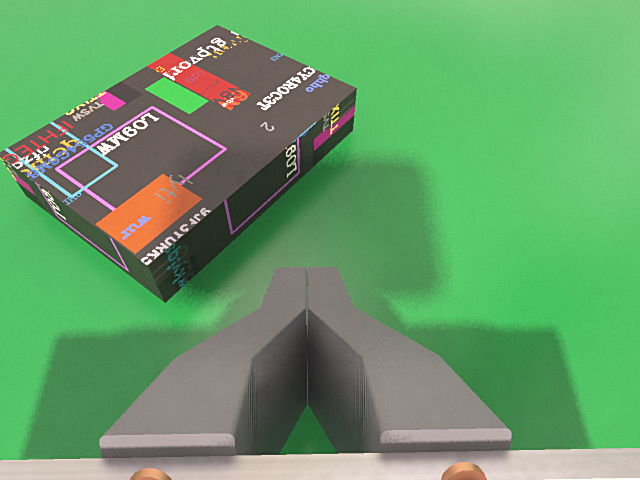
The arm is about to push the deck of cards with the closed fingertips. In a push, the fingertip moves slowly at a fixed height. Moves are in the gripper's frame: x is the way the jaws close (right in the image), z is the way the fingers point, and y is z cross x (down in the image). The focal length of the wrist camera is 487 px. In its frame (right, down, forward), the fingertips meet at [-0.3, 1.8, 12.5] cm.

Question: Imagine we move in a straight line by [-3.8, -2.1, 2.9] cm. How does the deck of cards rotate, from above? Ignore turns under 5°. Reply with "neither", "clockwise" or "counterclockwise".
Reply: clockwise
